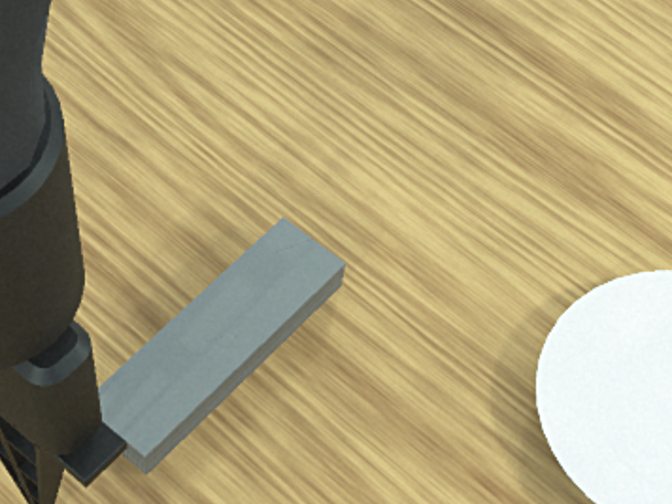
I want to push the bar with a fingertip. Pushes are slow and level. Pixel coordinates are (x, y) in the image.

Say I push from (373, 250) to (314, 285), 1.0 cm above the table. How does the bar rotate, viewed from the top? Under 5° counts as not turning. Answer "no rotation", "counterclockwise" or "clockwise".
no rotation
